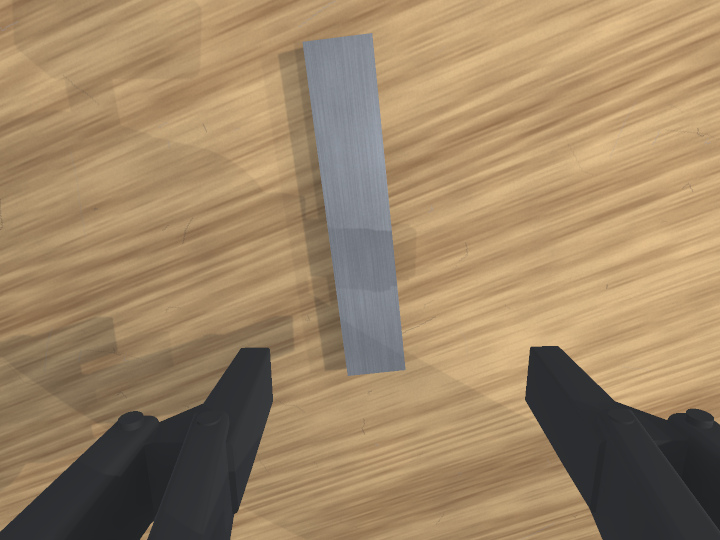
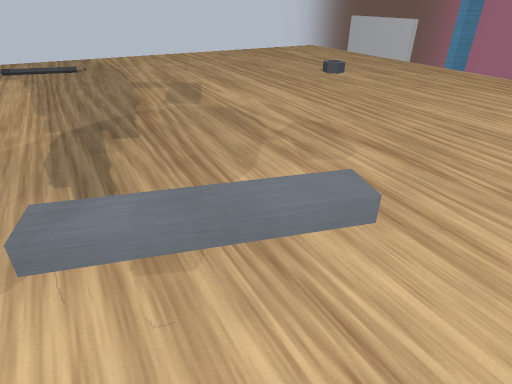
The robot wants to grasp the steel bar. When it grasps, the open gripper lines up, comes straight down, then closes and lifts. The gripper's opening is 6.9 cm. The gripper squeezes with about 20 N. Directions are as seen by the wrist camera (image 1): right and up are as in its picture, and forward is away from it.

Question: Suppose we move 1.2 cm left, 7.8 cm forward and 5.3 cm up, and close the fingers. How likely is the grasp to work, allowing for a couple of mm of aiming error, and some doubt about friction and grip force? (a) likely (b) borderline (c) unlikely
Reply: b

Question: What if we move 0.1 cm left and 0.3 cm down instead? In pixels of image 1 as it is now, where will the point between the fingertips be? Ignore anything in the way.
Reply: (395, 386)

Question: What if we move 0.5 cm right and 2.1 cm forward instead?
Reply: (408, 361)

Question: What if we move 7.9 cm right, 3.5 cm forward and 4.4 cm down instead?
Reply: (623, 484)

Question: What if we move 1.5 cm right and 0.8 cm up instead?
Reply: (455, 346)
